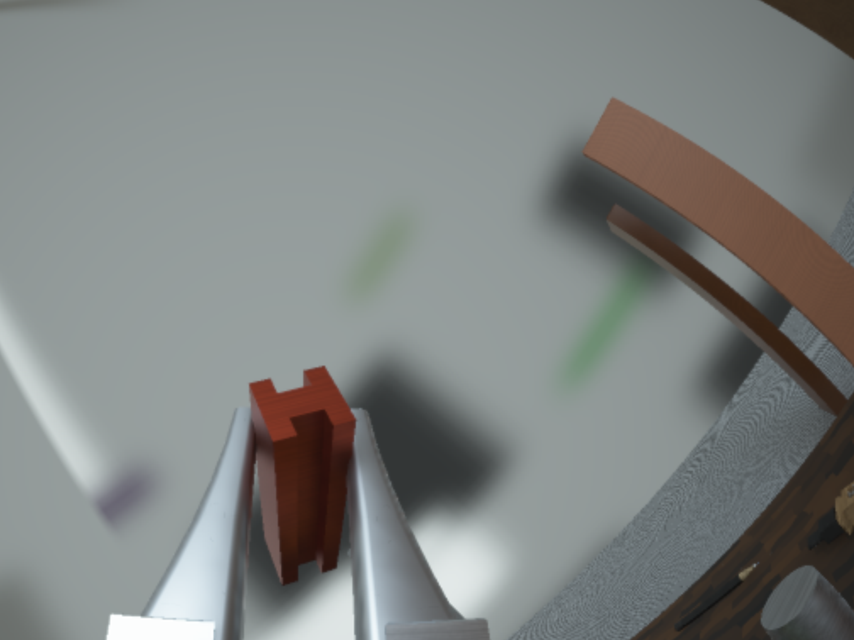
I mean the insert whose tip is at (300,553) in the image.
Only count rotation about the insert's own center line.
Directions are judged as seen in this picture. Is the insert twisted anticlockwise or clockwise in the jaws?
anticlockwise
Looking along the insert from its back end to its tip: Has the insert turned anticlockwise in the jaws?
yes
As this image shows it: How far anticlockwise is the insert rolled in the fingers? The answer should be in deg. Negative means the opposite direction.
20
